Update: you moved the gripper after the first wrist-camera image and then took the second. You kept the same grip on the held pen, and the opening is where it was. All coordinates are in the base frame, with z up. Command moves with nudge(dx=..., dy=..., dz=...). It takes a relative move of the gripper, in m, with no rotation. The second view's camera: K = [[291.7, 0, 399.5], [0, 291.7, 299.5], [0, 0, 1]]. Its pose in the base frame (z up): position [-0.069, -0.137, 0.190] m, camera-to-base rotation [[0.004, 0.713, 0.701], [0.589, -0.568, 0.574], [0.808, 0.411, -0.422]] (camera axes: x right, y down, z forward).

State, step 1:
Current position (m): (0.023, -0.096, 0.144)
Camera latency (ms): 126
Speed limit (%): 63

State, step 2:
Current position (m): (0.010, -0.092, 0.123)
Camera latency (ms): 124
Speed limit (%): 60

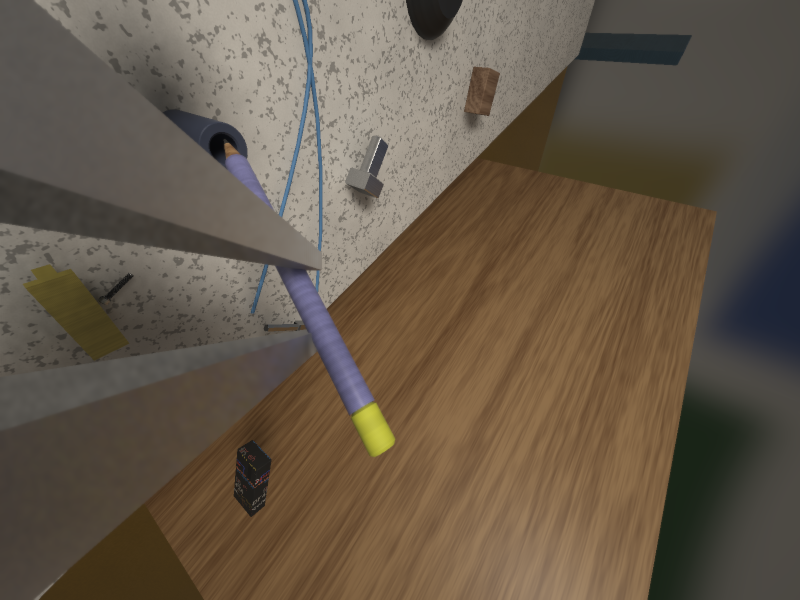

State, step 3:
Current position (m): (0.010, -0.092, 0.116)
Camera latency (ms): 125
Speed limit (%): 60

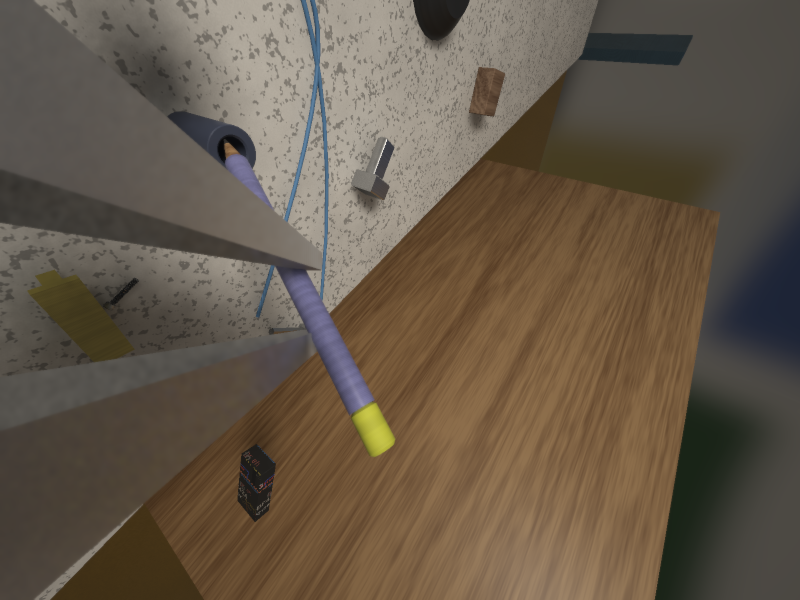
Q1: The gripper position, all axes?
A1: (0.010, -0.092, 0.116)

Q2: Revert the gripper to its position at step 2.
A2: nudge(dx=0.000, dy=0.000, dz=0.007)
